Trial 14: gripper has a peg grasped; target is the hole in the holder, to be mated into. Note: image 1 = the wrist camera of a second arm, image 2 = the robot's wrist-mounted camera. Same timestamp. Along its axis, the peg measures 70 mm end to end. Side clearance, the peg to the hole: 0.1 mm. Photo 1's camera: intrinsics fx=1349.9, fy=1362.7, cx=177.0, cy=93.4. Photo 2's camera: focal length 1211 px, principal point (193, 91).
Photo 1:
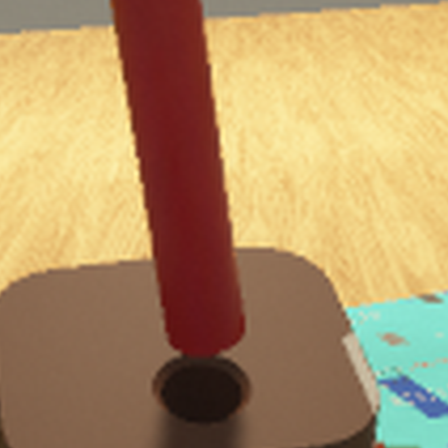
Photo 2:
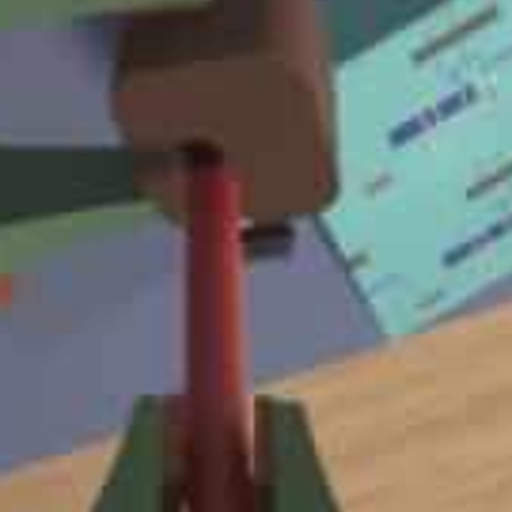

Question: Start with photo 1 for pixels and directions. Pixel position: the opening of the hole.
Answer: (202, 387)
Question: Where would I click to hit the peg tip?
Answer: (205, 330)
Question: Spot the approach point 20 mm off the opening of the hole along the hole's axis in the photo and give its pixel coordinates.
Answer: (208, 232)
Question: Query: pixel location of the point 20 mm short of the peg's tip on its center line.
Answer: (180, 165)
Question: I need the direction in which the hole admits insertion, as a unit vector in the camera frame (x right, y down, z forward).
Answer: [-0.02, 0.85, 0.52]
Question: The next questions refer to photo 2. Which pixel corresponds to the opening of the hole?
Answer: (194, 160)
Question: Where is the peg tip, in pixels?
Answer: (211, 185)
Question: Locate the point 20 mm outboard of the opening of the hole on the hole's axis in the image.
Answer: (188, 258)
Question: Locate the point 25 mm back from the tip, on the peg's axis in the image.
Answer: (213, 298)
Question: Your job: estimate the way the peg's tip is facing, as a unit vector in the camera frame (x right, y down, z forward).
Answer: [0.00, -0.58, 0.81]
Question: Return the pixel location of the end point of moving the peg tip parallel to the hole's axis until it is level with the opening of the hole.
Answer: (212, 161)
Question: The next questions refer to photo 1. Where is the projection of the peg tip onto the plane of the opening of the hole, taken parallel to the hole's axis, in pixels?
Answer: (204, 367)
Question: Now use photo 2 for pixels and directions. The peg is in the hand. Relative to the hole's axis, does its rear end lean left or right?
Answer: Right
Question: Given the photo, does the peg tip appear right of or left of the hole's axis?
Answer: Right
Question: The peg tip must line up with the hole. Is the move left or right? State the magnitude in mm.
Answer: 2.9 mm left
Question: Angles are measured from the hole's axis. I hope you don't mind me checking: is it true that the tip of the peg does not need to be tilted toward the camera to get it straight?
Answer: No
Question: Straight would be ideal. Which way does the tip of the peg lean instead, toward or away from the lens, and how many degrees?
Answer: Away from the lens, 9.2°
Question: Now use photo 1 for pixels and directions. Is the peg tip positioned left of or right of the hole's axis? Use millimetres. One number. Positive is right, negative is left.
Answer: 0.2
